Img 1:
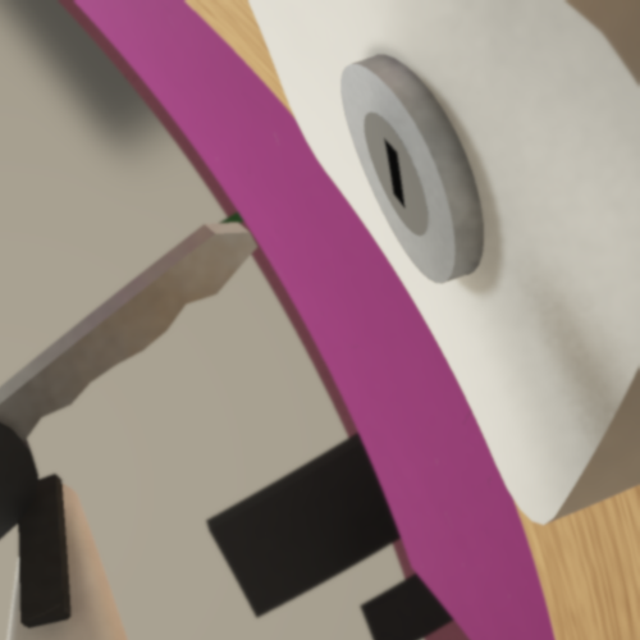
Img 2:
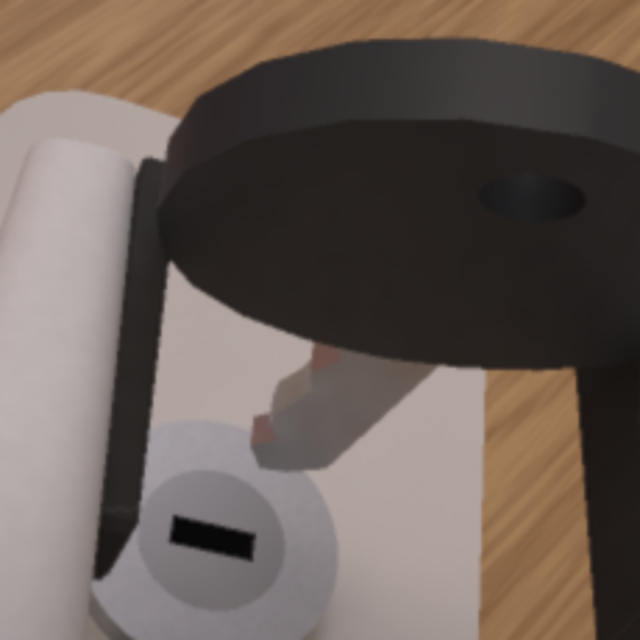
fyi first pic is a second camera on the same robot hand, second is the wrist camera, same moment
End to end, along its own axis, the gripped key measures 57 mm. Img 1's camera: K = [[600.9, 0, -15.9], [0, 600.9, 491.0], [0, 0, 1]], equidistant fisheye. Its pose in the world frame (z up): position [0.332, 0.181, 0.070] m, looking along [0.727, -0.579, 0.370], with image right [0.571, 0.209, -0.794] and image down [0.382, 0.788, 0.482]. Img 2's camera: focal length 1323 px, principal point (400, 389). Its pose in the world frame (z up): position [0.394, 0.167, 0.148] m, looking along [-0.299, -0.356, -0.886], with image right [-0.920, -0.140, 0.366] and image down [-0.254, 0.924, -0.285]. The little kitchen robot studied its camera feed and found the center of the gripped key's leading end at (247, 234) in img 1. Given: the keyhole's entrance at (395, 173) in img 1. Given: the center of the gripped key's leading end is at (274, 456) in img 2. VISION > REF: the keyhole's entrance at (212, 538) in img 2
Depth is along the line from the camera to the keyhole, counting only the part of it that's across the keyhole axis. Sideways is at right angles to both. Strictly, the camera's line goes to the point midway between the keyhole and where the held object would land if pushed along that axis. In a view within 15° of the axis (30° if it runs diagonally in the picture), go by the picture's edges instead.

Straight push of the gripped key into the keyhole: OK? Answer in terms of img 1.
No. Swing the gripped key's back end 14° toward the top of the picture and 8° away from the viewer, pivoting on its tip. Twist it 3° clockwise, as seen from its back end. Then guide it straight in.
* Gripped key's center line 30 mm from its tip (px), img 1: (14, 416)
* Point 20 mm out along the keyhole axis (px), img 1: (216, 242)
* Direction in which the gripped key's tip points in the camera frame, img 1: [0.73, -0.55, -0.40]
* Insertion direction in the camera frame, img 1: [0.82, -0.30, -0.49]
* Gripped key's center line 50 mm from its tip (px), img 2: (517, 181)
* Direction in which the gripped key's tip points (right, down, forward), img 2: [-0.28, 0.26, 0.93]
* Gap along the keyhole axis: 16.8 mm
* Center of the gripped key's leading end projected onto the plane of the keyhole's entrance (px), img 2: (211, 545)
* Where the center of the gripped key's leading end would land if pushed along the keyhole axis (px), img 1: (398, 177)
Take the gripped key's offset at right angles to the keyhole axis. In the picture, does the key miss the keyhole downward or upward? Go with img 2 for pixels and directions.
It misses downward in the picture.
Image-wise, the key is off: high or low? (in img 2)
Low
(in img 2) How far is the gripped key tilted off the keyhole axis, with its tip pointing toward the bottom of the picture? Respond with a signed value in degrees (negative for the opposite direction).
-15
